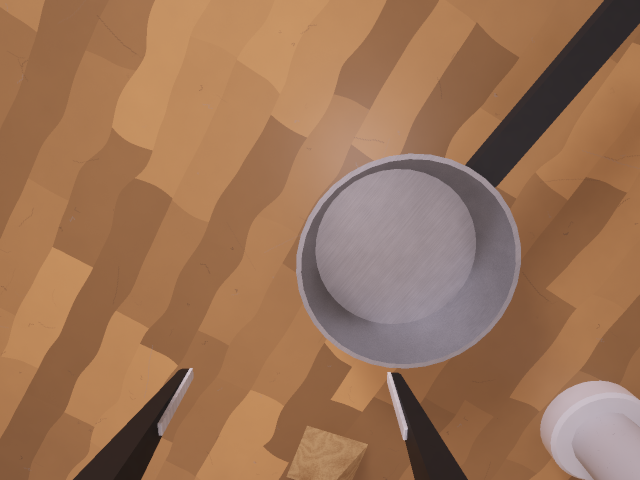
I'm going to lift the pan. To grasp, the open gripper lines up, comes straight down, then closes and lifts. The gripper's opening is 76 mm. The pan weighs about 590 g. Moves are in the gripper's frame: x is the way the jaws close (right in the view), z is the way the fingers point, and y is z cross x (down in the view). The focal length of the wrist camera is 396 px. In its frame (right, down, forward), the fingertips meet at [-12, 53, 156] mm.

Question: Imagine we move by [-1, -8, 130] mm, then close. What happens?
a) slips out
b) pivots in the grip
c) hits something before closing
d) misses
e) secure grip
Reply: b
